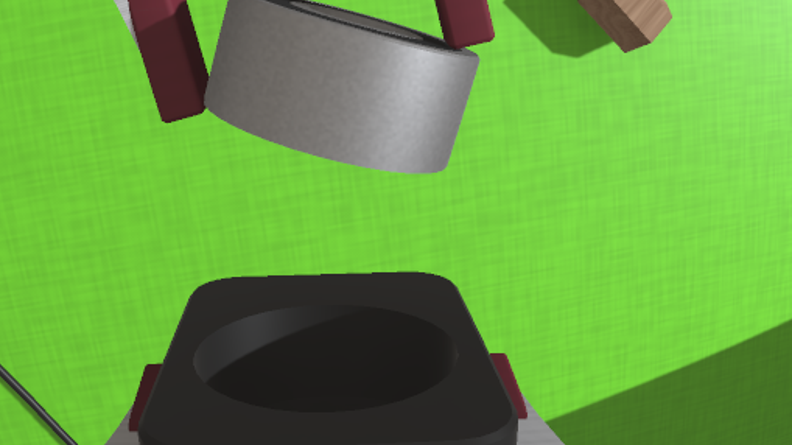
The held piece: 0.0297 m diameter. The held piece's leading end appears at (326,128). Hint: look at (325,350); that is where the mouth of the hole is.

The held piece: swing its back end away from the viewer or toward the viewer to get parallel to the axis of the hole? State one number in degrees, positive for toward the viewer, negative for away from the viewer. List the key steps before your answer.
If it were straight, the held piece would be seen about 82° from end-on
It's seen about 78° from end-on
Its back end leans 82 - 78 = 4° toward the viewer, so its leading end points away from the viewer
Final answer: -4
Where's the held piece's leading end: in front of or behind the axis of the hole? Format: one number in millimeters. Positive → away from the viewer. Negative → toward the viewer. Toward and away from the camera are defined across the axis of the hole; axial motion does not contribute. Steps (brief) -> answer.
Leading end at (326,128), hole at (325,350)
Gap along the axis ≈ 23.9 mm
Pushed straight in, it lands at (331,318)
Its miss has a component of 32.4 px away from the viewer
Scale that way ≈ 3.18 px/mm
Offset = 32.4 / 3.18 = 10.2 mm
Final answer: 10.2
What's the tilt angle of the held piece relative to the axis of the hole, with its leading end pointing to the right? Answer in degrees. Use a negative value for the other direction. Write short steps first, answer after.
Leading end at (326,128)
10 mm back along its center line: (349,47)
If it were straight, that would be at (324,43)
The difference has a component of 24.4 px to the right
At about 8.65 px/mm, that's 24.4 / 8.65 = 2.8 mm
Its back end leans asin(2.8 / 10) = 16° that way, so its leading end points to the left
Final answer: -16
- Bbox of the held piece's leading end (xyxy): [204, 91, 447, 173]
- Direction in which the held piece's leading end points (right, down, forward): [-0.26, 0.90, 0.34]
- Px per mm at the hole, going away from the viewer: 3.5
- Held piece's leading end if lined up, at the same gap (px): (319,142)
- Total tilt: 17°
